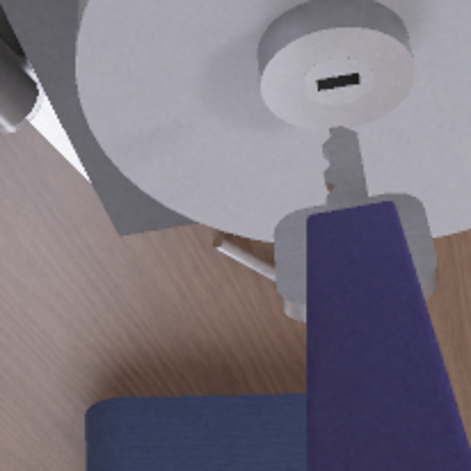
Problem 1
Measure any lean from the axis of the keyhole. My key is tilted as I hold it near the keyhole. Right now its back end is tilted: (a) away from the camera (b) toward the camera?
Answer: b
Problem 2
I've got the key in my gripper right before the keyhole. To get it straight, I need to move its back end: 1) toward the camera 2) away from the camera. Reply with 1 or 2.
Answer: 2
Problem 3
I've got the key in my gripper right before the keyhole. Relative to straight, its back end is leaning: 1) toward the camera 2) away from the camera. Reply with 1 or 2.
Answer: 1
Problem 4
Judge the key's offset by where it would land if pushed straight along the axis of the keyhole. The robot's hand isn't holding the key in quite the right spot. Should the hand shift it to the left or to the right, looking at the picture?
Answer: It should shift it to the right.
